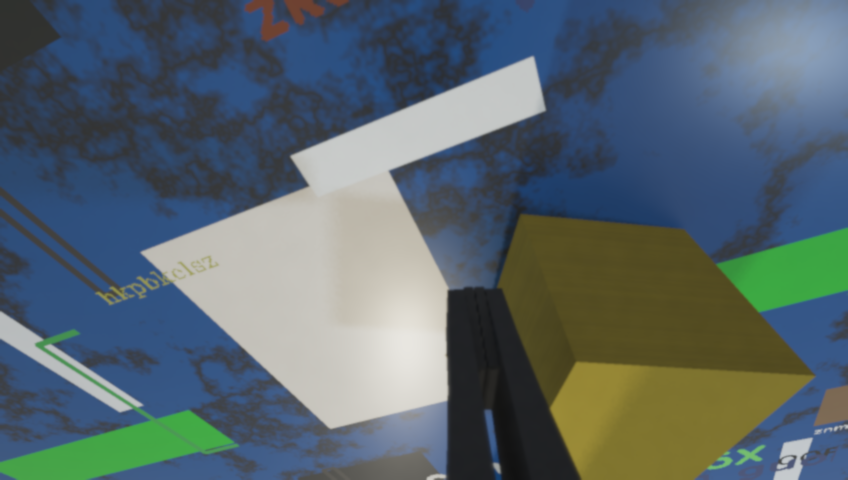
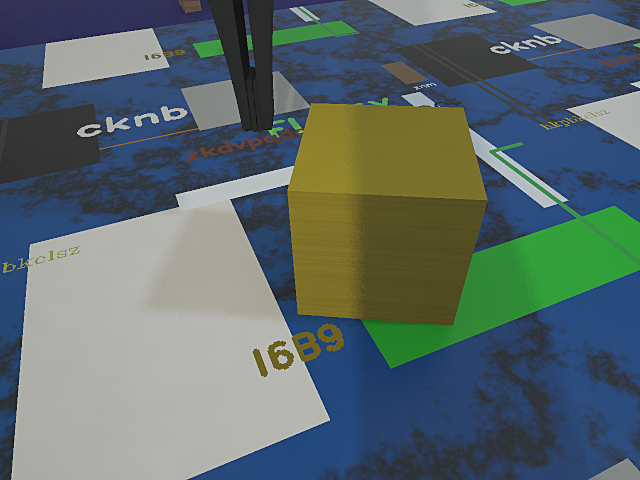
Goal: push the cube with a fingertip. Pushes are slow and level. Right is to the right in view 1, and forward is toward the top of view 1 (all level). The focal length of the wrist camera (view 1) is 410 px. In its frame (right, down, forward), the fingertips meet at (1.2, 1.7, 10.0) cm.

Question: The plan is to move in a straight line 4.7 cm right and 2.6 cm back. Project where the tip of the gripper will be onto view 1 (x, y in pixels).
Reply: (631, 367)

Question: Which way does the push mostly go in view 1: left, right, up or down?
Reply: right

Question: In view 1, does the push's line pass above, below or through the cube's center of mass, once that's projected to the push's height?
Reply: Above it

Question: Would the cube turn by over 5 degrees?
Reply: Yes

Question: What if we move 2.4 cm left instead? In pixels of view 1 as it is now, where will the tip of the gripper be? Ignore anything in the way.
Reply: (374, 309)

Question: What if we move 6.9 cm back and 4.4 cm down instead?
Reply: (448, 344)

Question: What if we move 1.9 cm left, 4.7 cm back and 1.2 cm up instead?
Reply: (399, 452)

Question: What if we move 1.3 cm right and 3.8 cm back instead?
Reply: (504, 394)

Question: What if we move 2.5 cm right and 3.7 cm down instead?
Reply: (537, 220)

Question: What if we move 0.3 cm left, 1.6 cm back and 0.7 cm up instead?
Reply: (459, 374)

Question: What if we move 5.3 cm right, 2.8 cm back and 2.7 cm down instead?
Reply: (611, 302)
